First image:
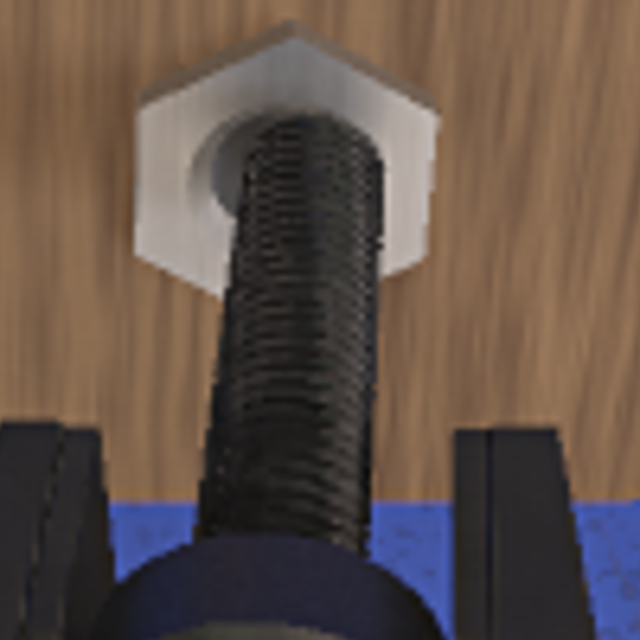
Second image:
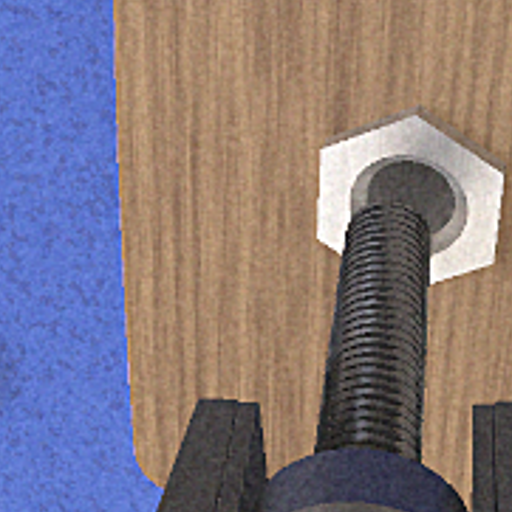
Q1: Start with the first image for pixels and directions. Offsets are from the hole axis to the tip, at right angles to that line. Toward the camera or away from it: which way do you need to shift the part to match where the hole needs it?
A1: Away

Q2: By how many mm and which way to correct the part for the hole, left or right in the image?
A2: 2.6 mm left

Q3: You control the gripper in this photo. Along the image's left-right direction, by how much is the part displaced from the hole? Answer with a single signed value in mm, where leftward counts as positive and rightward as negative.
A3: -2.6 mm

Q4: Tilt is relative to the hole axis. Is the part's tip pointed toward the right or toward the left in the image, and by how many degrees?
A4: Toward the right, 7°
